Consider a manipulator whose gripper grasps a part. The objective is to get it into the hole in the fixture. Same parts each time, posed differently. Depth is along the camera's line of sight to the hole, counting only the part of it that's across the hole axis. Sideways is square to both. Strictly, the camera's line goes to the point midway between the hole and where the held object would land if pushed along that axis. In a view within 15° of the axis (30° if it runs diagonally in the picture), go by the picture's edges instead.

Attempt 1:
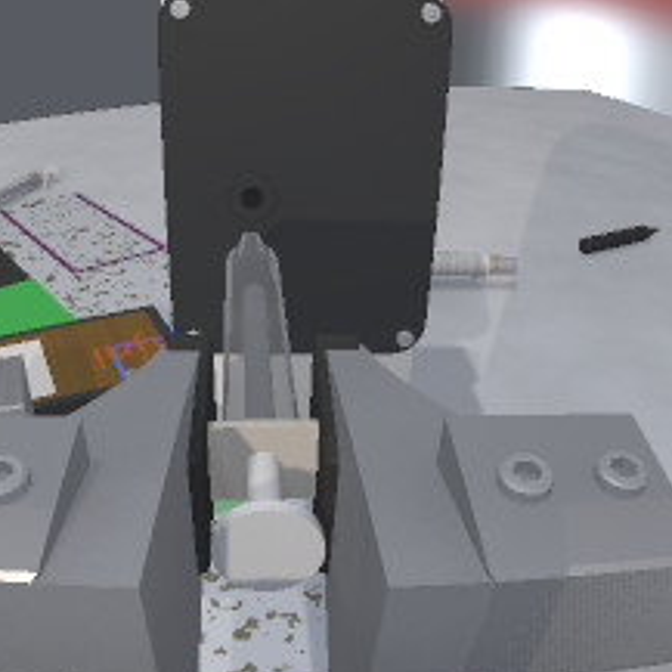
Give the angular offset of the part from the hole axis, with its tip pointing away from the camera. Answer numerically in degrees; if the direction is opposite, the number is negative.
1

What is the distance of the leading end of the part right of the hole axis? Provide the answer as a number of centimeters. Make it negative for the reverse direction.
0.01
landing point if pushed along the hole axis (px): [252, 204]

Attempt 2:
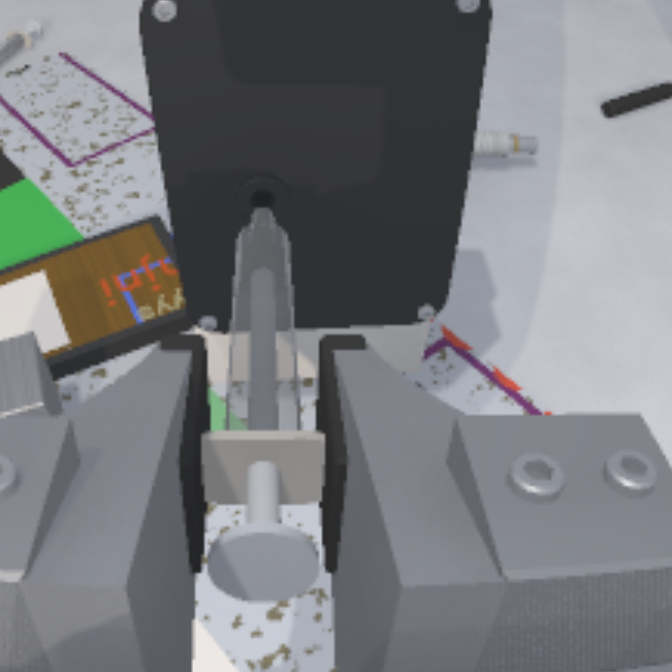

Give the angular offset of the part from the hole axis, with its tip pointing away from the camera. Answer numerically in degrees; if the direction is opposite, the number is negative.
15

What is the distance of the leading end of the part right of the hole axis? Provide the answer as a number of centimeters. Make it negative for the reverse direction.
-0.01
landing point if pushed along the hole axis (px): [261, 192]

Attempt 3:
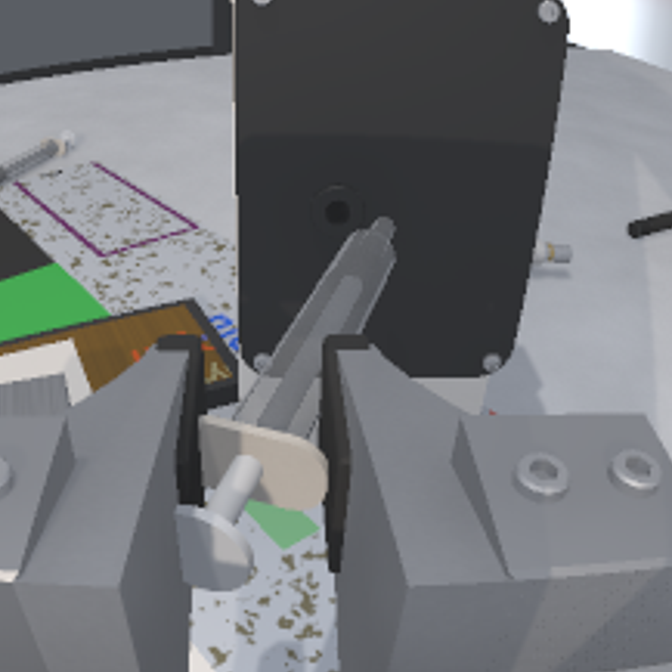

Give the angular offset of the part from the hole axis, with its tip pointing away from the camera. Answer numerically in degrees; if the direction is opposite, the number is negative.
7

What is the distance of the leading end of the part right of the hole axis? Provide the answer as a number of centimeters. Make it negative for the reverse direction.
0.85
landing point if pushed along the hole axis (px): [380, 216]

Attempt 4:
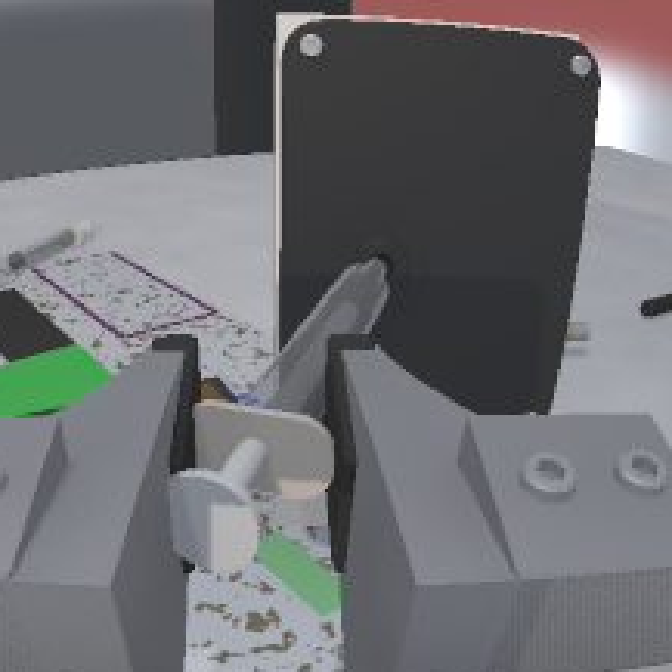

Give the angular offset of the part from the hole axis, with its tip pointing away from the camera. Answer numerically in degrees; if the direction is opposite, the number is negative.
10

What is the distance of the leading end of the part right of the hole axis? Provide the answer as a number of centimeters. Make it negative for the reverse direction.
-0.14
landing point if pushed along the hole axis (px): [375, 266]

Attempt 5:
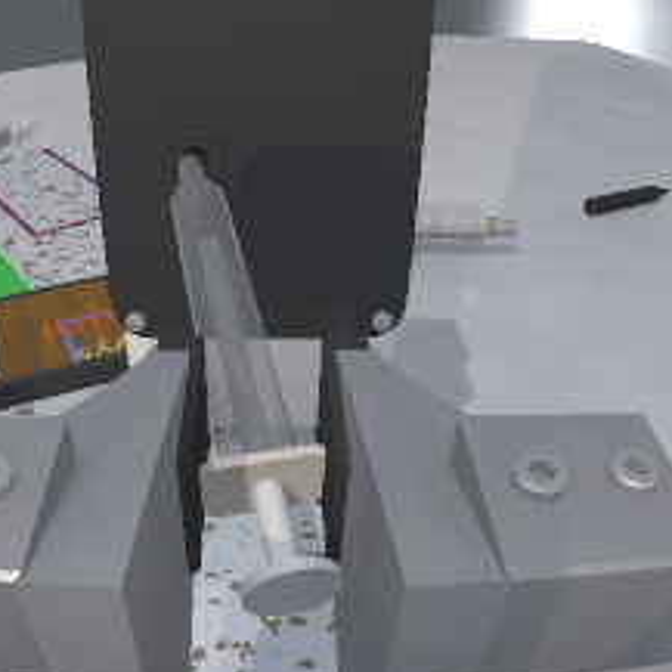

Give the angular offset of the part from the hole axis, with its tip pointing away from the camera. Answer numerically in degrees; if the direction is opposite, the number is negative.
-9

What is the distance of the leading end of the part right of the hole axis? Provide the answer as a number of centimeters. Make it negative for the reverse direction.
-0.10
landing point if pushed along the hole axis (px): [190, 160]

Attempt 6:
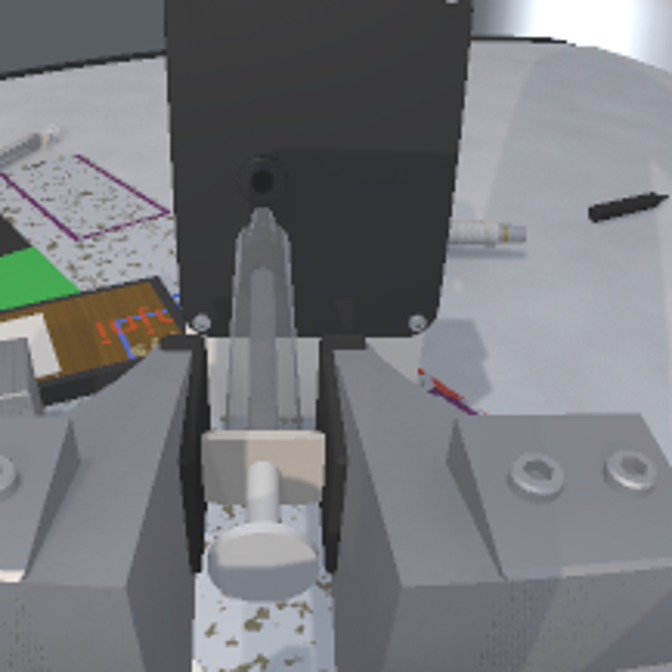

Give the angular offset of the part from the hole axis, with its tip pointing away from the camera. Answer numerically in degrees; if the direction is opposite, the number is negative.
0

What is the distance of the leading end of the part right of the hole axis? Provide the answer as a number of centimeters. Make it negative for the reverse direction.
0.00
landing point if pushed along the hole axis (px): [262, 182]

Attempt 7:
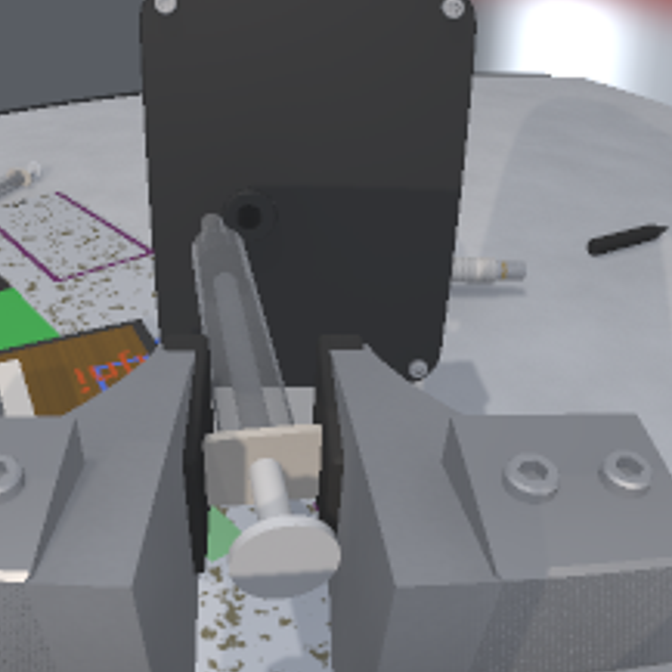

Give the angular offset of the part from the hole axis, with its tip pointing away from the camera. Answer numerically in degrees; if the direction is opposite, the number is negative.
-1

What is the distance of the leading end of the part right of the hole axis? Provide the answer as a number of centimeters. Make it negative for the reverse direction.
-0.76
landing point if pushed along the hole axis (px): [212, 217]

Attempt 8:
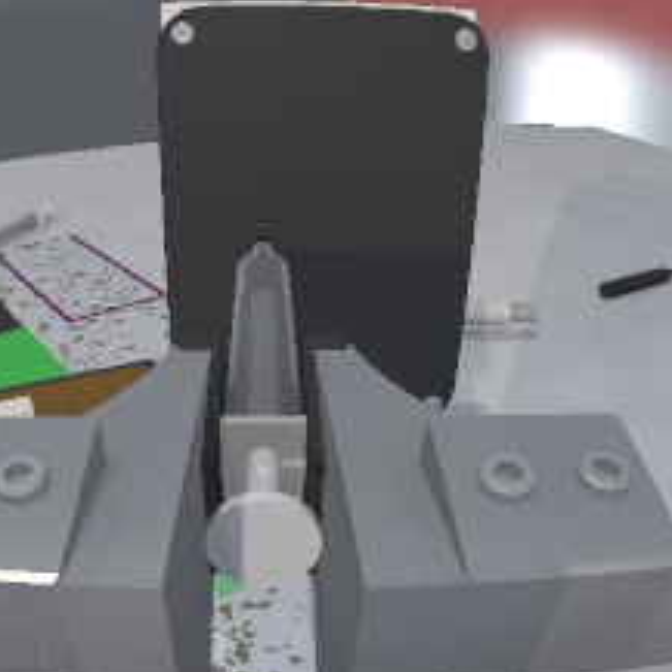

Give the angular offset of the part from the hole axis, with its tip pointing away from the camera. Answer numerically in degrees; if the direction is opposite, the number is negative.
0

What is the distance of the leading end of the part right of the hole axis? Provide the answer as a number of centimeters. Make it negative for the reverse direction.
-0.01
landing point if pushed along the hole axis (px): [262, 249]
